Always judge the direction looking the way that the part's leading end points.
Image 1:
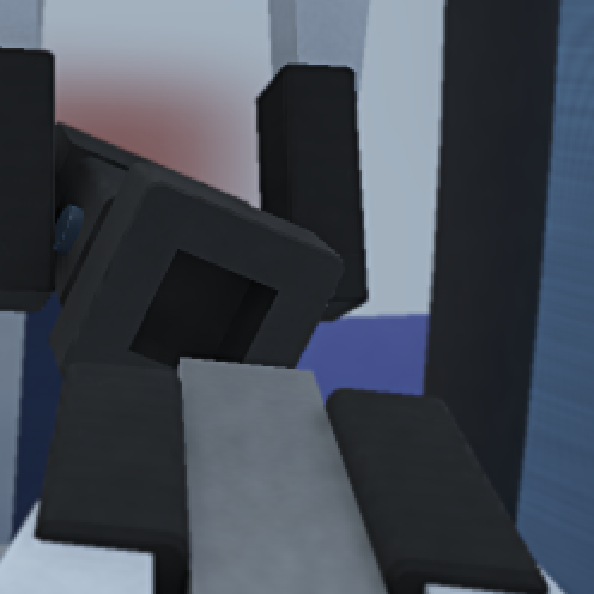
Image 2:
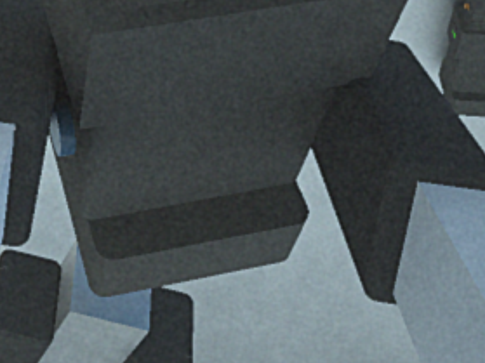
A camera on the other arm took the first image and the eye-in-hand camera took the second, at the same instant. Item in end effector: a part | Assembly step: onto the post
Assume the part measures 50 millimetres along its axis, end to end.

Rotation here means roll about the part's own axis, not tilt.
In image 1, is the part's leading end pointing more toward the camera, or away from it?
Toward

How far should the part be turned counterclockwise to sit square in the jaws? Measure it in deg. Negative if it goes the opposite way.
-20

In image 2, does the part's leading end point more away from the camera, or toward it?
Away
